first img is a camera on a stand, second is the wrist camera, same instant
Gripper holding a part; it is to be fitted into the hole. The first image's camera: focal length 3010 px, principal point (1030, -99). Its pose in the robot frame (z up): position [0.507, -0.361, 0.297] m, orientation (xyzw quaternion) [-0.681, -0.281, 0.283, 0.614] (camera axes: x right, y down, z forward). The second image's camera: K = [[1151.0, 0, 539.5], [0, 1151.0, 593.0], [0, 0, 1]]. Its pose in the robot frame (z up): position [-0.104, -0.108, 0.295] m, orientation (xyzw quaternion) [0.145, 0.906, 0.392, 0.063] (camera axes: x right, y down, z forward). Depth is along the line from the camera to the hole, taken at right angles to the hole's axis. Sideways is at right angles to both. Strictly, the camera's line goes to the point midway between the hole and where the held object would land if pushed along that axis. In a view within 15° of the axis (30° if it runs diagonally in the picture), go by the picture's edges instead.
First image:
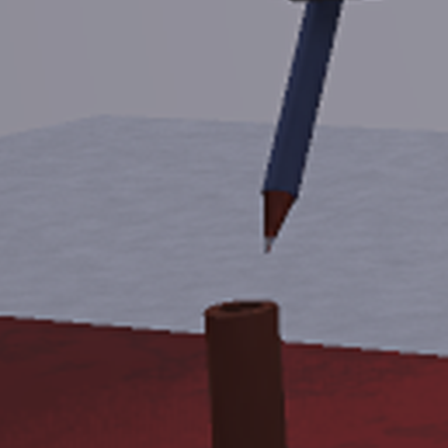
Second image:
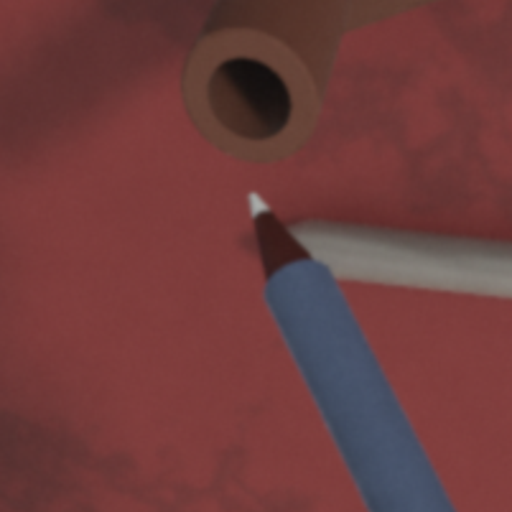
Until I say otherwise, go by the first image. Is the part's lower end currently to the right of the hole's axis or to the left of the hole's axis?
right
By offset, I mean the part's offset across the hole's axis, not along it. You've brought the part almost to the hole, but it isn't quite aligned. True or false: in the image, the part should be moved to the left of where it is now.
True
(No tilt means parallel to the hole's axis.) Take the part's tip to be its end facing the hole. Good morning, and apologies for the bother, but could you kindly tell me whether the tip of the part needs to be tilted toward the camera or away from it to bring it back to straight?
Away
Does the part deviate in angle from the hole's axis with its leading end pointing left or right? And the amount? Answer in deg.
left, 16°
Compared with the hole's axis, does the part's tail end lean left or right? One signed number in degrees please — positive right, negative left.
16
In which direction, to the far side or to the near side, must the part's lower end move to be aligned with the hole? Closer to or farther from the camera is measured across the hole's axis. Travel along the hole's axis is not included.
near side
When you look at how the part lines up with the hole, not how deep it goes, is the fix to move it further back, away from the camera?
No
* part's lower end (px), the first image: (265, 253)
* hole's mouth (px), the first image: (241, 307)
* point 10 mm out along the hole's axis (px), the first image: (238, 259)
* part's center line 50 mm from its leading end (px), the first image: (316, 38)
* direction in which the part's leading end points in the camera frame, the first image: [-0.10, 0.87, -0.48]
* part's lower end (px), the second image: (252, 195)
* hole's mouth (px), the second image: (249, 99)
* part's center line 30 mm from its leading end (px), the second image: (363, 415)
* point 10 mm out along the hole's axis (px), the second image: (233, 141)
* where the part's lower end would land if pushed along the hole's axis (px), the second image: (267, 150)
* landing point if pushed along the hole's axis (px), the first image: (268, 302)
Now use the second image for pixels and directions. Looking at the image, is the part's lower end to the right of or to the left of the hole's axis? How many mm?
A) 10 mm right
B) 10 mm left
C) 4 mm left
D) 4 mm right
D
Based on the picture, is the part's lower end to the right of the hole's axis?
yes
